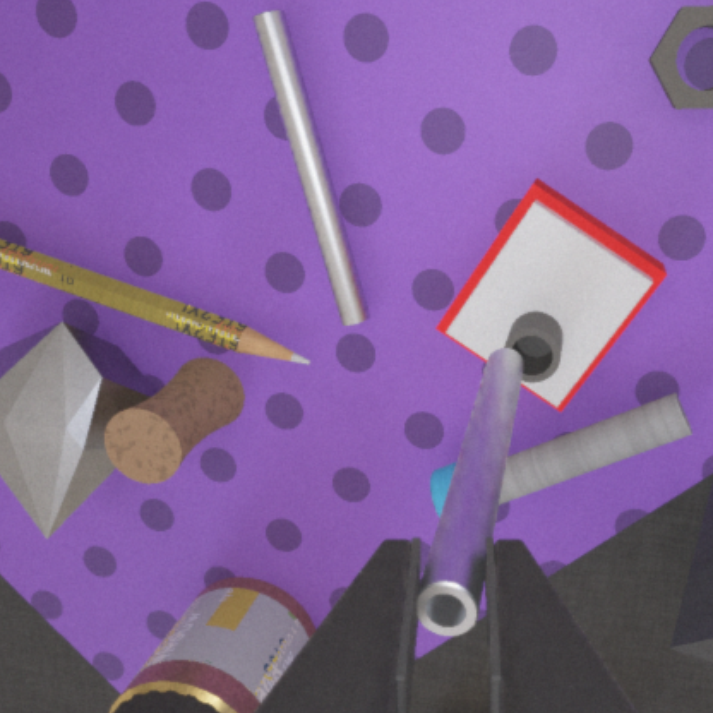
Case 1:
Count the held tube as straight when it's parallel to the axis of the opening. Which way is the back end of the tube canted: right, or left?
It's canted right.

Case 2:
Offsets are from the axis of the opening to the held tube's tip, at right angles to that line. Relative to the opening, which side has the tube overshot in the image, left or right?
Left

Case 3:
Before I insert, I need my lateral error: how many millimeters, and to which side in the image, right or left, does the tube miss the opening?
5.9 mm, left

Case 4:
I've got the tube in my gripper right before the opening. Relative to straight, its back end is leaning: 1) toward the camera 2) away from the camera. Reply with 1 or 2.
2

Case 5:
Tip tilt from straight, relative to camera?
2° toward the camera.
